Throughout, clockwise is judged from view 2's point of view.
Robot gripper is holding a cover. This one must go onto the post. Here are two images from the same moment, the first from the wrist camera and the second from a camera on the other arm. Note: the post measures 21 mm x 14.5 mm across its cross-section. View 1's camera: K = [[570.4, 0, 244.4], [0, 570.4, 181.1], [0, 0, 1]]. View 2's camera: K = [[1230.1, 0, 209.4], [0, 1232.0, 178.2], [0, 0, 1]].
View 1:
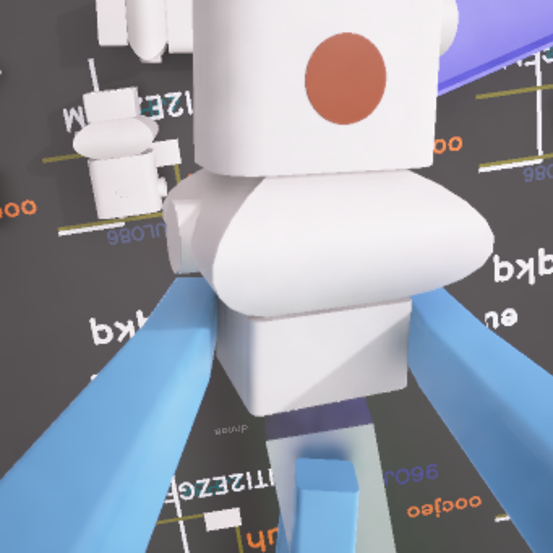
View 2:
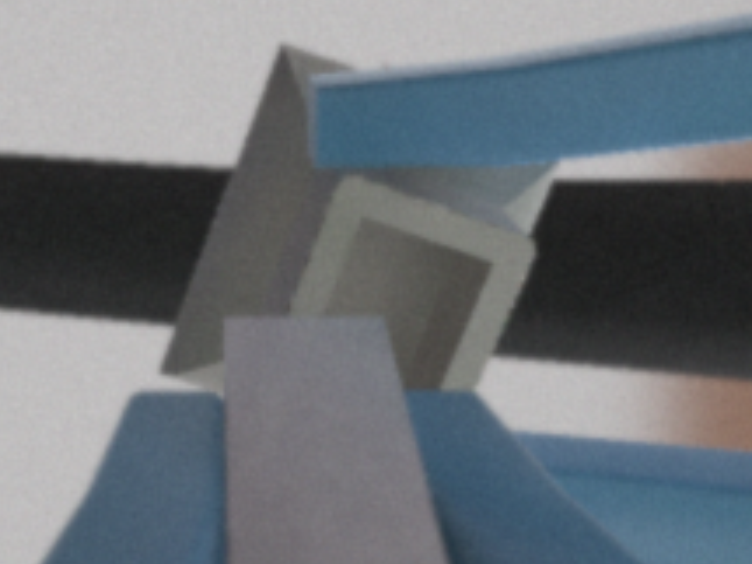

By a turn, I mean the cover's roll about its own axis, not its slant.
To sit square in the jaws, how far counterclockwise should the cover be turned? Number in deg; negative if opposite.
20

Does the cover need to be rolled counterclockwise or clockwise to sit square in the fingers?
counterclockwise
